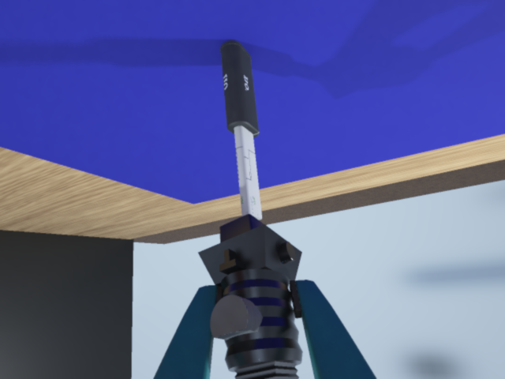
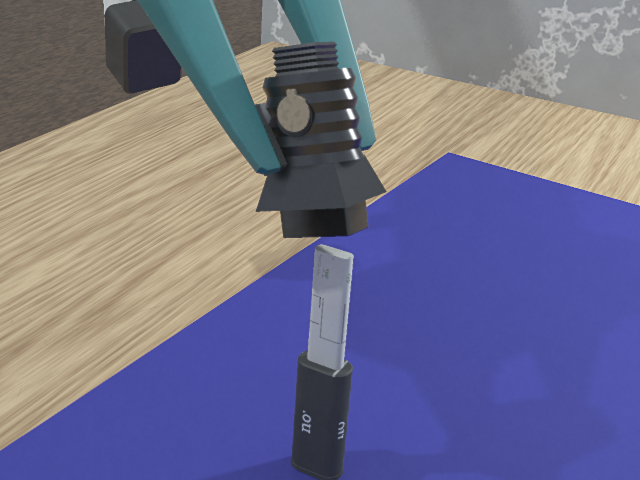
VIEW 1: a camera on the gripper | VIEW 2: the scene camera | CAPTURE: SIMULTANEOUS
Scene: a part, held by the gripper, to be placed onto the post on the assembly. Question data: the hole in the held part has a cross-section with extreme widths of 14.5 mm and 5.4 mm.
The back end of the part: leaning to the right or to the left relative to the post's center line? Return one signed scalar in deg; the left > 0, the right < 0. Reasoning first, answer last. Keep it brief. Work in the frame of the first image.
Leading end at [249, 230]
50 mm back along its center line: [264, 351]
If it were straight, that would be at [261, 350]
The difference has a component of 3.1 px to the right
At about 2.58 px/mm, that's 3.1 / 2.58 = 1.2 mm
Its back end leans asin(1.2 / 50) = 1° that way, so its leading end points to the left
Final answer: -1

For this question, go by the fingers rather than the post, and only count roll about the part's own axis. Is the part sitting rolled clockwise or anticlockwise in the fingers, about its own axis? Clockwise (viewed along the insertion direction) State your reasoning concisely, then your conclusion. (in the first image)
Across its leading end, its midline runs from [235, 236] to [265, 224]
Square in the fingers, that would run from [231, 232] to [267, 228]
So it's rolled about 31° anticlockwise
Final answer: Anticlockwise

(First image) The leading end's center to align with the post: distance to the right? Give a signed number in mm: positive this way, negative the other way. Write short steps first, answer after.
Leading end at [249, 230], post at [252, 218]
Gap along the axis ≈ 6.4 mm
Pushed straight on, it lands at [248, 217]
Its miss has a component of 3.9 px to the left
Scale that way ≈ 2.11 px/mm
Offset = 3.9 / 2.11 = 1.8 mm
Final answer: 1.8

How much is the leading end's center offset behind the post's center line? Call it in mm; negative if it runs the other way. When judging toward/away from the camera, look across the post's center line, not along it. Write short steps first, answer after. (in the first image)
The first image: leading end at [249, 230], post at [252, 218]
The second image: leading end at [326, 232], post at [334, 251]
Let g be the gap along the axis, d the offset away from the first image's camera, and s the offset to the right in the first image
s ≈ -1.8 mm
In the first image it looks 5.7 mm out along the axis: 0.98 g + 0.19 d = 5.7
In the second image it looks -3.3 mm across the axis (right is positive): 0.59 d + 0.8 s = -3.3
Solving: g = 6.4 mm, d = -3.2 mm
Final answer: -3.2

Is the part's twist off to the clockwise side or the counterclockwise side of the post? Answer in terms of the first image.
counterclockwise

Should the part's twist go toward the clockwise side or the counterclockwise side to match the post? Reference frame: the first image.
clockwise

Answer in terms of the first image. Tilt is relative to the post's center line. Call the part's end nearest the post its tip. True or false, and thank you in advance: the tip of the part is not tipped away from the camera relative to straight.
False

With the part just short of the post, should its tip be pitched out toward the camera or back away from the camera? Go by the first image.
Out toward the camera
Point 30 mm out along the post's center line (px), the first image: [258, 283]
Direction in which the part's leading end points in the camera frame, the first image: [-0.11, -0.79, 0.60]
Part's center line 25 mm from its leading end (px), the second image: [317, 160]
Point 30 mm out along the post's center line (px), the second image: [340, 172]
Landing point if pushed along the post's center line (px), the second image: [324, 249]
